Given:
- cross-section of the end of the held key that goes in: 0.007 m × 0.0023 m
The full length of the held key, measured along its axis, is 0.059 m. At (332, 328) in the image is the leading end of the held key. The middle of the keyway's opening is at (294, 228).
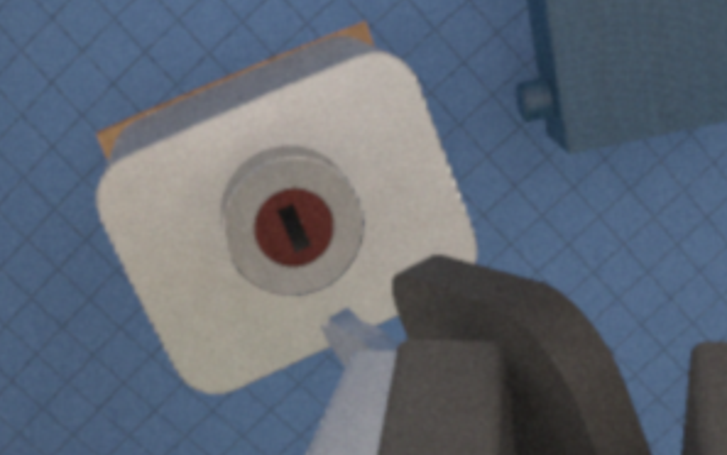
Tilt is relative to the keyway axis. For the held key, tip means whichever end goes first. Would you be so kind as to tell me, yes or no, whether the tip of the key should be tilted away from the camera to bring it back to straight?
No

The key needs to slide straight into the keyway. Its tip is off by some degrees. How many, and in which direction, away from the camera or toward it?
5 degrees, away from the camera.

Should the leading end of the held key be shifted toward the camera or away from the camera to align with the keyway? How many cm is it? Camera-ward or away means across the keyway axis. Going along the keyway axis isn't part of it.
away, 0.2 cm

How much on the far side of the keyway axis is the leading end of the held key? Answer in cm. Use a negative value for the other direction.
-0.2

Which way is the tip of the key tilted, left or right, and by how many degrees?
Left, 12 degrees

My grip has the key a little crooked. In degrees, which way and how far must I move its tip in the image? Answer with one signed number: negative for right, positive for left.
-12°

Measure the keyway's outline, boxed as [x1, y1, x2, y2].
[276, 202, 311, 253]

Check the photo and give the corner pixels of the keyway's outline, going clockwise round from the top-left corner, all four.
(276, 210), (293, 202), (311, 245), (295, 253)

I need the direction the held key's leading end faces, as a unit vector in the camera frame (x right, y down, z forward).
[-0.54, -0.07, 0.84]

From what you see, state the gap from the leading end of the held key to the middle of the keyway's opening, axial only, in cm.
5.0 cm

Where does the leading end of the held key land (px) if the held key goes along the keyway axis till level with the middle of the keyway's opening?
(286, 217)

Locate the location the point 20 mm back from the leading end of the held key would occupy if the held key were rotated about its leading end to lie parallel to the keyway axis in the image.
(365, 403)
